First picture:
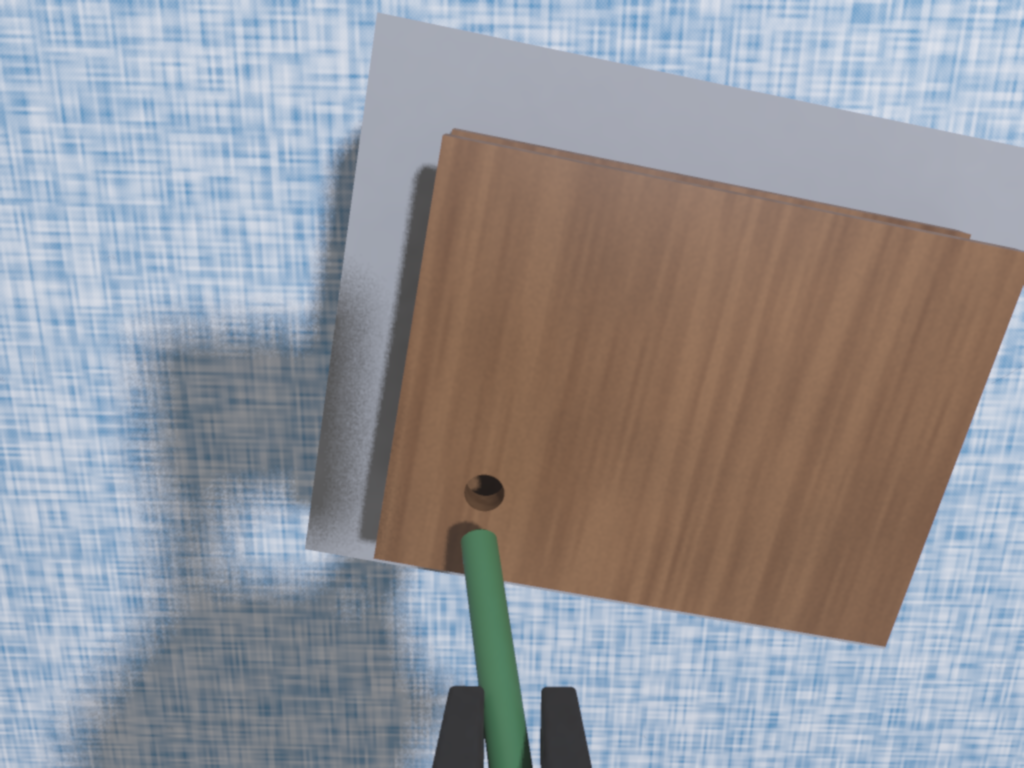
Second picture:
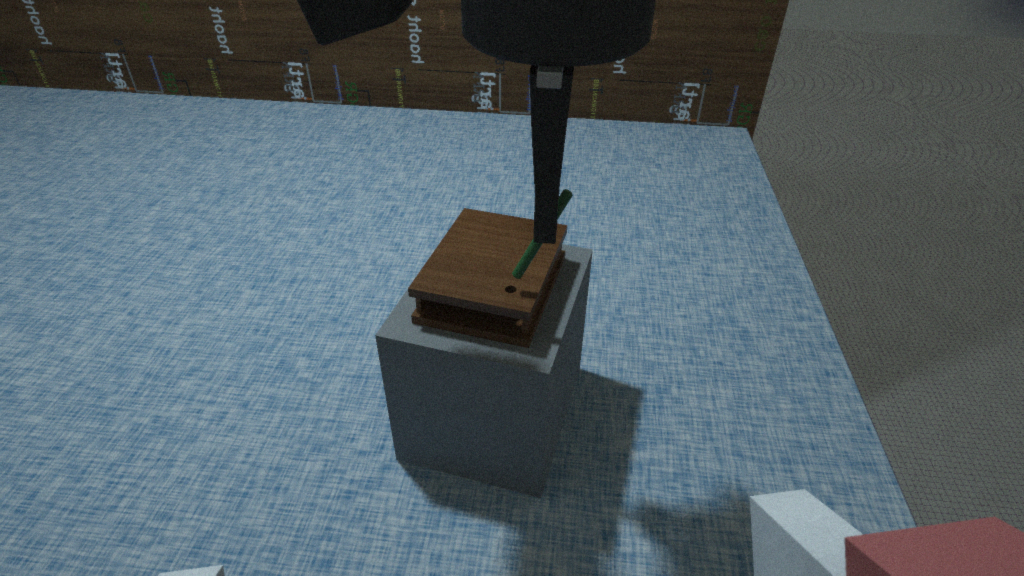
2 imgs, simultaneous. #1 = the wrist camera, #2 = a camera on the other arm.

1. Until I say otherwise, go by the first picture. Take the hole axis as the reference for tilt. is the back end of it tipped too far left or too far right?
right

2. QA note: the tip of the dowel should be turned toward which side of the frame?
Right

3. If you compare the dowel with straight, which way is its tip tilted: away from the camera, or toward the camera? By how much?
Toward the camera, 26.2 degrees

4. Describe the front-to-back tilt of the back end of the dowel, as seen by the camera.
Leaning away from the camera

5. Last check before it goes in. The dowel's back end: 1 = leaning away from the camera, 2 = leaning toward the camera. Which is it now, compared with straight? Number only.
1

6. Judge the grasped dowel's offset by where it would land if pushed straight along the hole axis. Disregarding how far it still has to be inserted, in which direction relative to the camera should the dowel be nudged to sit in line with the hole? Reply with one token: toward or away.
toward

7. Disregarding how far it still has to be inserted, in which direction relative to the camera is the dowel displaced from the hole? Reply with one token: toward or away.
away
